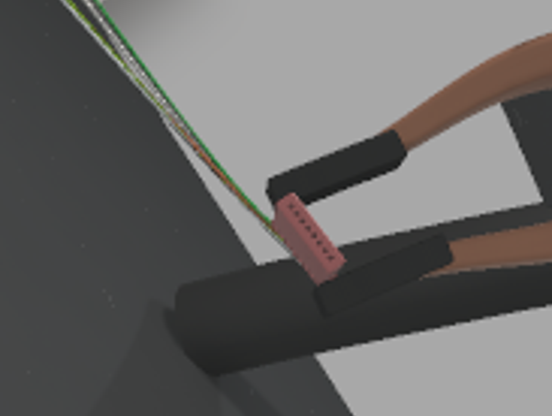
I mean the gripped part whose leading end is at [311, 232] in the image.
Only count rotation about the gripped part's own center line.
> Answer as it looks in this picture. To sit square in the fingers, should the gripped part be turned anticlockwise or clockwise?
clockwise
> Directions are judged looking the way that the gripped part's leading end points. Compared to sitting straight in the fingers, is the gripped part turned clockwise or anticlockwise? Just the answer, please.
clockwise
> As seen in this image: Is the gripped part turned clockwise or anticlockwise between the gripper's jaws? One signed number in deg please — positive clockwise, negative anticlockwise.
-13
